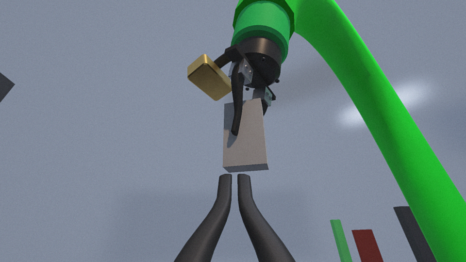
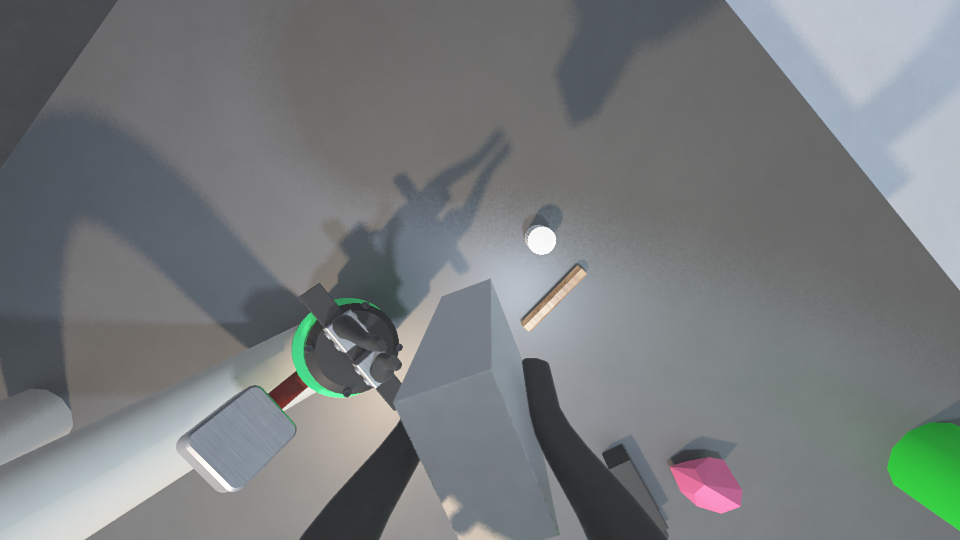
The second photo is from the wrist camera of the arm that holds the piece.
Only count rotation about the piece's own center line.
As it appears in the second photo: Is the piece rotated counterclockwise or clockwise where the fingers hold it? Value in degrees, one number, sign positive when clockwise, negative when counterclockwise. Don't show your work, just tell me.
-21
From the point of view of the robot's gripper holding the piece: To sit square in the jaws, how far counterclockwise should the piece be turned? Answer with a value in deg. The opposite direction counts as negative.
-21
